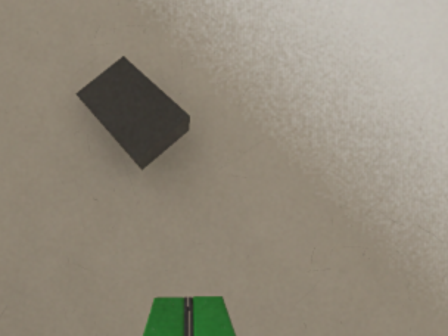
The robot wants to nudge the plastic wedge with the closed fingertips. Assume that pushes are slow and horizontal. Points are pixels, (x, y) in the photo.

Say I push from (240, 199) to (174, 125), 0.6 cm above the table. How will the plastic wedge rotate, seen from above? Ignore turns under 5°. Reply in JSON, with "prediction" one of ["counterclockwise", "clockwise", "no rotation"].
{"prediction": "counterclockwise"}
